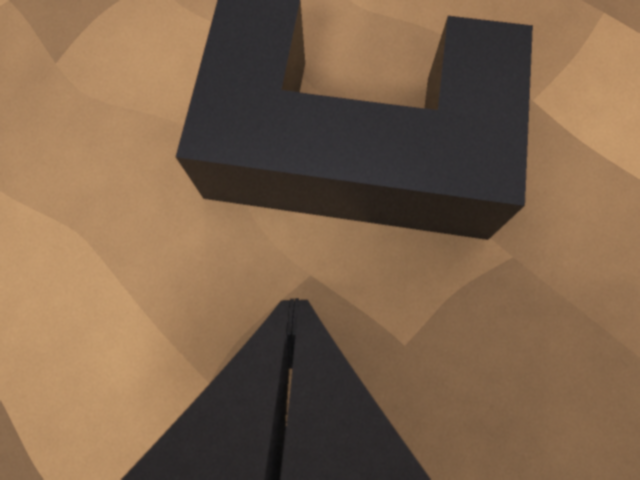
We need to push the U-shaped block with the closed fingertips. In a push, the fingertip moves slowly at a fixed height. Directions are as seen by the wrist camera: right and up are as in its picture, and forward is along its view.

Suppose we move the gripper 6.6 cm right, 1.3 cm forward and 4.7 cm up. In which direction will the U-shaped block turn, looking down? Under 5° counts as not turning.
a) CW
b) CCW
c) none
b

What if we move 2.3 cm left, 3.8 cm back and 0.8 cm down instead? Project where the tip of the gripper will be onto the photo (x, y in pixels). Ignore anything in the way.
(190, 374)

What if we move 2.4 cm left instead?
(218, 314)

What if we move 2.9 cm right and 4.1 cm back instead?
(415, 341)

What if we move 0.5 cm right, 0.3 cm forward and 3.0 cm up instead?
(313, 220)

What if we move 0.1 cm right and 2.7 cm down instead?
(297, 402)
